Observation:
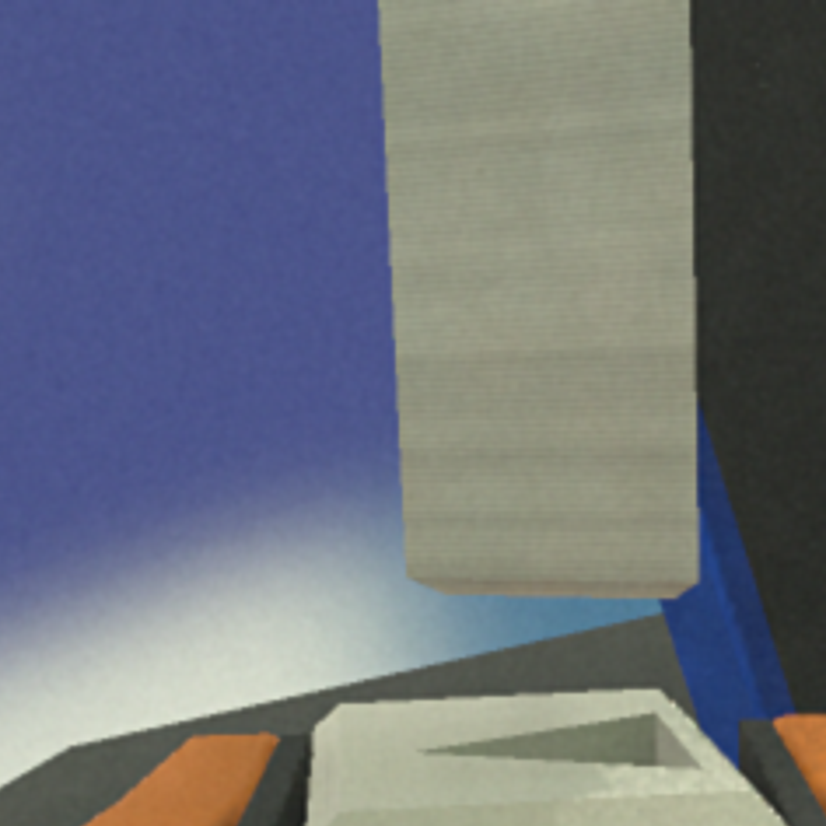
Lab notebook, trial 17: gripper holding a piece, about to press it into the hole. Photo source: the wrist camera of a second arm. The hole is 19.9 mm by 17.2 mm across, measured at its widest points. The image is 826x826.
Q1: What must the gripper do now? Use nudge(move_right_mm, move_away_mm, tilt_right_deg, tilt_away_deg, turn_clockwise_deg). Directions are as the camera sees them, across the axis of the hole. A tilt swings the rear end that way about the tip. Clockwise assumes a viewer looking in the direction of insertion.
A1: nudge(0.0, 0.0, 0, 0, 0)
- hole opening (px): (589, 743)
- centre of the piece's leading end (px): (585, 588)
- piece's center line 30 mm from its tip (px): (571, 84)
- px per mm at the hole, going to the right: 15.6
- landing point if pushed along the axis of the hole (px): (589, 743)
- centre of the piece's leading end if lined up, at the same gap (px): (585, 588)
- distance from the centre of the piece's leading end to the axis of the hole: 0.0 mm
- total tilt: 0°
